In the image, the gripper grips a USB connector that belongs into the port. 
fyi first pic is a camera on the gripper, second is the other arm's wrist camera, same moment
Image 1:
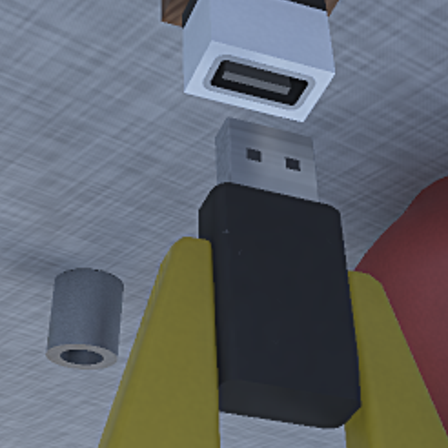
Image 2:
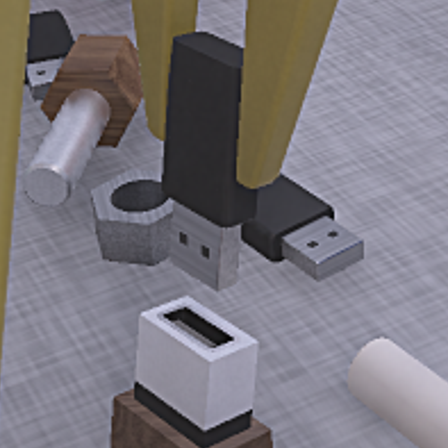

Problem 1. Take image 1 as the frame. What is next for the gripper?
It's lined up and straight, so push it straight in.
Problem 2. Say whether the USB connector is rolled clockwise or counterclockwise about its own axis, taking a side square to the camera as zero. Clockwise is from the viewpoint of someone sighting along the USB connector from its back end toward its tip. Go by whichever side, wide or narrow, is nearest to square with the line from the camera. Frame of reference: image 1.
clockwise
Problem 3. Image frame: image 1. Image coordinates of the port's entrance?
(259, 83)
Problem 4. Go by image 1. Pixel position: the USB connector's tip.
(263, 136)
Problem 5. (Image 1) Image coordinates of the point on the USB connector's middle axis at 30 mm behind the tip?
(278, 337)
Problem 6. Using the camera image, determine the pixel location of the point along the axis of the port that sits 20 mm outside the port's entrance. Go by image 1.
(268, 199)
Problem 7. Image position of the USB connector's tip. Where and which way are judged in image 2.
(202, 273)
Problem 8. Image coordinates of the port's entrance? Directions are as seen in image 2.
(198, 327)
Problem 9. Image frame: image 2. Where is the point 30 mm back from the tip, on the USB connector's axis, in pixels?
(215, 99)
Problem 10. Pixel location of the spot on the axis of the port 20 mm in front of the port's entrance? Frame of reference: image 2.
(207, 214)
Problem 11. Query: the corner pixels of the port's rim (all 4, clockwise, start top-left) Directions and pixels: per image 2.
(161, 315), (185, 306), (236, 339), (211, 349)
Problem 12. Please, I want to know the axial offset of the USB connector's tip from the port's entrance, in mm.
9.7 mm
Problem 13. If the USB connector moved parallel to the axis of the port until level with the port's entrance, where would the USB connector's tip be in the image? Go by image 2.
(198, 327)
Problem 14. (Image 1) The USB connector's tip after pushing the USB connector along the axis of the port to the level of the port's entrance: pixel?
(259, 83)
